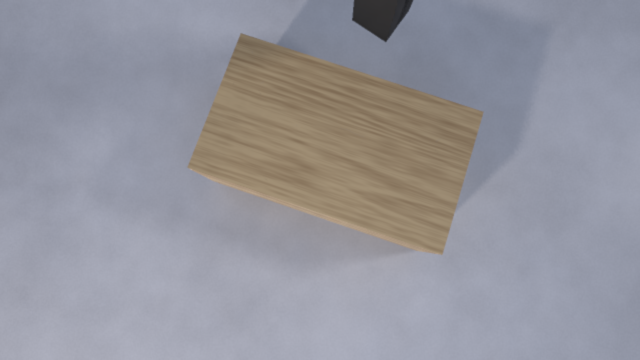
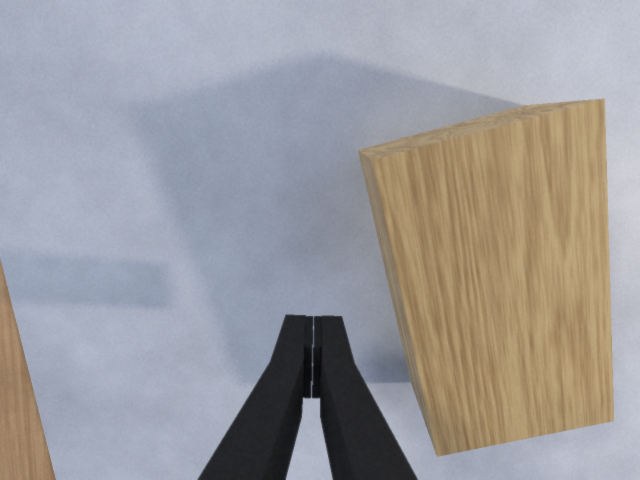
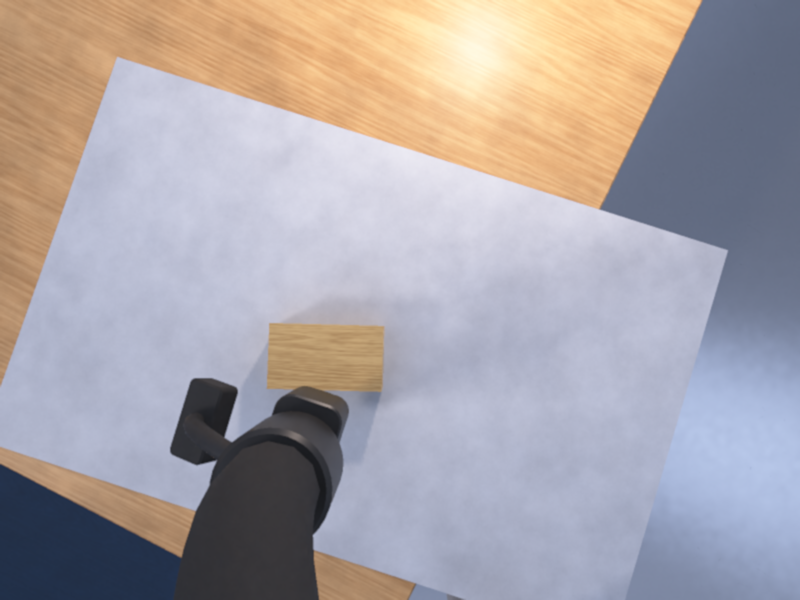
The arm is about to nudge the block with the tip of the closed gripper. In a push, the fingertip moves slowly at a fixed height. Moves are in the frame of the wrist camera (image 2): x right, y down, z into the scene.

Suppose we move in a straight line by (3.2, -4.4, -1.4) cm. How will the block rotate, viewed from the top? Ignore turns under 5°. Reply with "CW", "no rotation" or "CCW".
CW

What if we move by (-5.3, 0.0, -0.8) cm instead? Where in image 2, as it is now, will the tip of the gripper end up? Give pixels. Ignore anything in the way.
(150, 346)

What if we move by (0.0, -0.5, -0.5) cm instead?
(312, 327)
